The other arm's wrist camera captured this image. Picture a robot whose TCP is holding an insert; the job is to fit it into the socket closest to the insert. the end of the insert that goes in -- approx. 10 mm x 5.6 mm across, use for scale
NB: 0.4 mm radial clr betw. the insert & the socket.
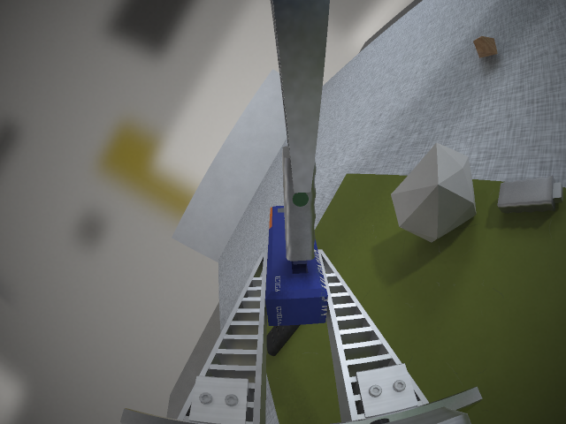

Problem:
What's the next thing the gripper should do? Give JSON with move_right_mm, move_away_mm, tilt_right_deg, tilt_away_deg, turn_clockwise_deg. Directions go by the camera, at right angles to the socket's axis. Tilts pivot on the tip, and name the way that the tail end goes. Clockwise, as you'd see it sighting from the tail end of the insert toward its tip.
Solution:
{"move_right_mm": 0.0, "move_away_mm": 0.0, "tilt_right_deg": 0, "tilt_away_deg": 0, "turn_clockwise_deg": 0}
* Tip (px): (299,257)
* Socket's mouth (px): (299,265)
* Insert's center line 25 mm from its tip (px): (298,202)
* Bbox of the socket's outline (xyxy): [291, 257, 308, 273]
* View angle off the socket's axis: 52°
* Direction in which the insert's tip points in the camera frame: [0.04, 0.90, 0.43]
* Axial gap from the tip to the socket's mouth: 4.4 mm
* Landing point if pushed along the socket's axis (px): (299,265)
